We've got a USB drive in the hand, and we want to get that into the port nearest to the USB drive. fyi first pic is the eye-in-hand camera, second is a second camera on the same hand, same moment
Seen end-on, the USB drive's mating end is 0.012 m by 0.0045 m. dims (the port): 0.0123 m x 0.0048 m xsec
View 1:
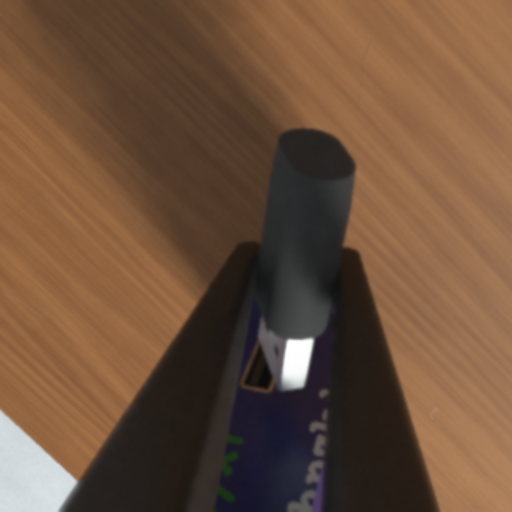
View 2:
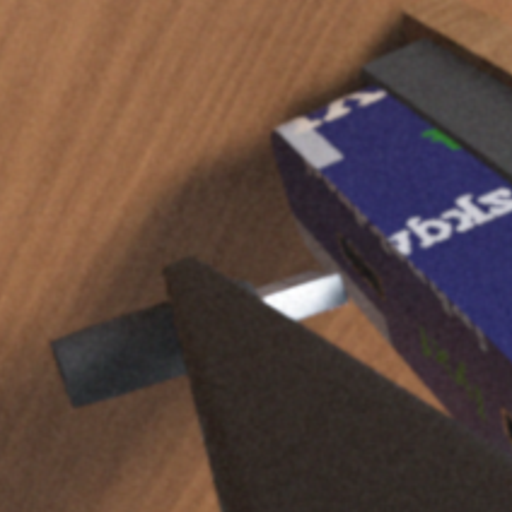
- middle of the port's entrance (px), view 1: (265, 362)
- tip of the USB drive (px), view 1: (280, 361)
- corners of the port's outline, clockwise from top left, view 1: (262, 337), (286, 341), (268, 390), (242, 385)
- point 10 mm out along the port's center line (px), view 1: (264, 319)
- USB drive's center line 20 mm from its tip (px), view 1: (296, 270)
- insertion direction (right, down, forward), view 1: [0.00, 0.92, 0.39]
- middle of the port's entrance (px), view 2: (360, 265)
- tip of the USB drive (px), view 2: (329, 286)
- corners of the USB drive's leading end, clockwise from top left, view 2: (309, 270), (339, 272), (350, 302), (319, 298)
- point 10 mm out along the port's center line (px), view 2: (300, 291)
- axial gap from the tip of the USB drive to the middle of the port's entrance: 7.4 mm
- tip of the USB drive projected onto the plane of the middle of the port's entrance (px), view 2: (376, 265)
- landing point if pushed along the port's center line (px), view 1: (280, 394)
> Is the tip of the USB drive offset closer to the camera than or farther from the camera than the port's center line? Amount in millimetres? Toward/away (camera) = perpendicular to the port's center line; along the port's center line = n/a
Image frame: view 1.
7.4 mm closer
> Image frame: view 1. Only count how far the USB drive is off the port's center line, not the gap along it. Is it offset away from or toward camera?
Toward
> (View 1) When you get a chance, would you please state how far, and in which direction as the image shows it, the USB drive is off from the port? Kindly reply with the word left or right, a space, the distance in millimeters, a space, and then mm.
right 2.7 mm
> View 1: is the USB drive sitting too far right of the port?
yes
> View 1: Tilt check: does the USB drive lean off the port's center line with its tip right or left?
left
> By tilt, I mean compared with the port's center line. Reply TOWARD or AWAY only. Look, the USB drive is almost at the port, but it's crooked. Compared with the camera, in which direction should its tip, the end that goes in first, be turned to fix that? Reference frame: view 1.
TOWARD
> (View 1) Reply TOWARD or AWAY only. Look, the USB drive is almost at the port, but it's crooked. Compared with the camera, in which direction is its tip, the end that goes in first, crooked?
AWAY
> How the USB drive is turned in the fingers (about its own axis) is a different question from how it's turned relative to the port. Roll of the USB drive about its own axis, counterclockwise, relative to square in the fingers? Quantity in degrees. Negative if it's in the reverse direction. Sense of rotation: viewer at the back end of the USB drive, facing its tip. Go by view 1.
24.3
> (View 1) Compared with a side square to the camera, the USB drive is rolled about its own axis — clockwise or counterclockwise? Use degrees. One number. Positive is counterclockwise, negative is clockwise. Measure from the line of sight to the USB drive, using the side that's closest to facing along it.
25.9
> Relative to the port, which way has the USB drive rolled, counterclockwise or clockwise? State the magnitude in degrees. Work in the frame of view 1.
33.6° counterclockwise
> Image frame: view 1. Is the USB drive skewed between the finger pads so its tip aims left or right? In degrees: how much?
7.8° left
